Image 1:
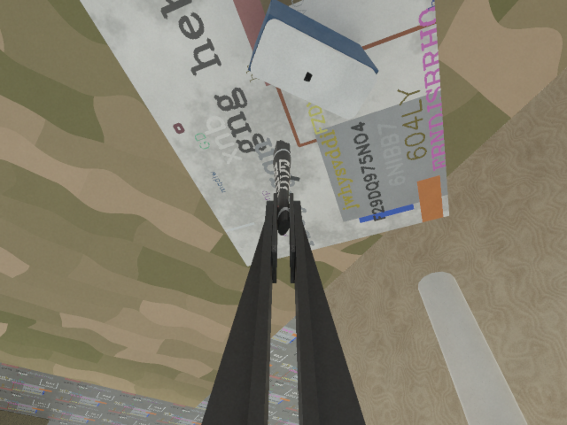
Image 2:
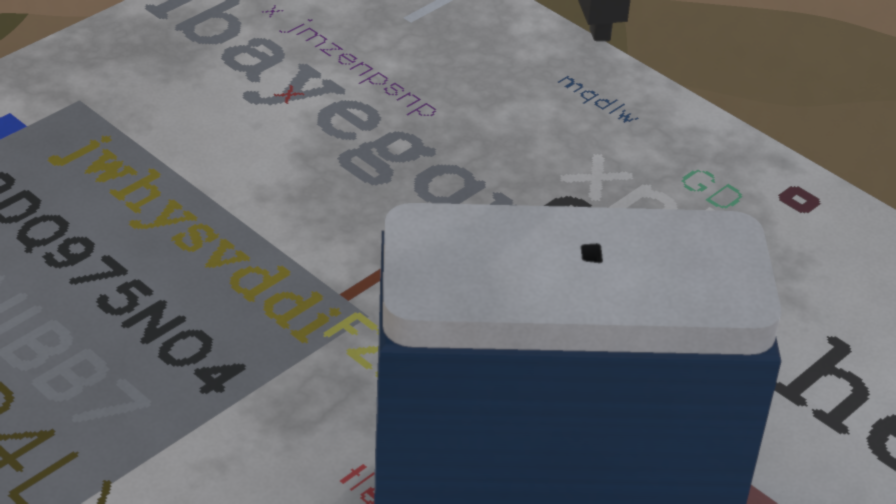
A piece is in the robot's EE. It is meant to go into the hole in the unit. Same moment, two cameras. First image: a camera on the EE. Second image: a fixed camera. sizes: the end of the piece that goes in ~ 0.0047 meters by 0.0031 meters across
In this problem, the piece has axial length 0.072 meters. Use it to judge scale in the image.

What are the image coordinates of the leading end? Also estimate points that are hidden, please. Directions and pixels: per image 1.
(281, 143)
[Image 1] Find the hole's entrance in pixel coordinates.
(308, 77)
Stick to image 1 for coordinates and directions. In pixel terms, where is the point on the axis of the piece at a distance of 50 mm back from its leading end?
(282, 194)
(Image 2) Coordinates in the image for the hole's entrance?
(591, 253)
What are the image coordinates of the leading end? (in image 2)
(599, 34)
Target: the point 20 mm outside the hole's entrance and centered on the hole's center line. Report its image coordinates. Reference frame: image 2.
(603, 164)
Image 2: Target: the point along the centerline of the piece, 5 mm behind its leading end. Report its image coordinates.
(602, 11)
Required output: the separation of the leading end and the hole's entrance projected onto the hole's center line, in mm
23.5 mm
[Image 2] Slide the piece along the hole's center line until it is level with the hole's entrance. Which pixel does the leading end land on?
(586, 137)
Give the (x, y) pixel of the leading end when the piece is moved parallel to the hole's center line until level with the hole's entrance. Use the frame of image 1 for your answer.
(281, 125)
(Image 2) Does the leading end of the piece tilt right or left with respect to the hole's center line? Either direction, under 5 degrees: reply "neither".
neither
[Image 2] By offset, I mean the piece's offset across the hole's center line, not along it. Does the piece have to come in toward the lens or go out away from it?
in
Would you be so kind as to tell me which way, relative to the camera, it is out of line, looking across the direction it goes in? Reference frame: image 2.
Away from the camera
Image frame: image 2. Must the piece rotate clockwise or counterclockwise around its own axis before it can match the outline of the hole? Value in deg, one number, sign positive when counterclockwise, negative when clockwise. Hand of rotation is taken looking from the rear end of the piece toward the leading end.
-10
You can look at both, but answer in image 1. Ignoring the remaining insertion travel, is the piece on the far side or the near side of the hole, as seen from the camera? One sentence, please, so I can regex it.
It is on the far side.
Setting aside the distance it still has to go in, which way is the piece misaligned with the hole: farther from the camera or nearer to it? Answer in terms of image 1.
Farther
